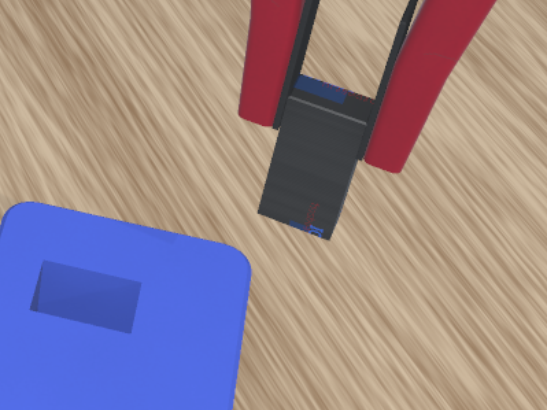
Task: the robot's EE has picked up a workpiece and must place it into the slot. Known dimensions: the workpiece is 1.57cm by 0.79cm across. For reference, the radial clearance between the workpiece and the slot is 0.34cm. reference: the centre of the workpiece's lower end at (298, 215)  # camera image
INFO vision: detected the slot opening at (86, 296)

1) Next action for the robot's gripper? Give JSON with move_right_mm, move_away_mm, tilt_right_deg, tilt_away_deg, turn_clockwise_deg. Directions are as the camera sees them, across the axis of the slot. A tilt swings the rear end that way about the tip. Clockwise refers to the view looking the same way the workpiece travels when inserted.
{"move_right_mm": -40.1, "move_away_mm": -17.7, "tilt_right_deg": 0, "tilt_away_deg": 0, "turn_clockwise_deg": -12}
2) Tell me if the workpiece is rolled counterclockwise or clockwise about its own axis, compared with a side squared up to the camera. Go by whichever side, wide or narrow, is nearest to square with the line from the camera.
clockwise
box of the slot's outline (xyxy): [29, 259, 141, 334]
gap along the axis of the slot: 22.4 mm
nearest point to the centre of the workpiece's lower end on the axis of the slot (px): (96, 230)
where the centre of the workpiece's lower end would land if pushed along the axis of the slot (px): (278, 281)
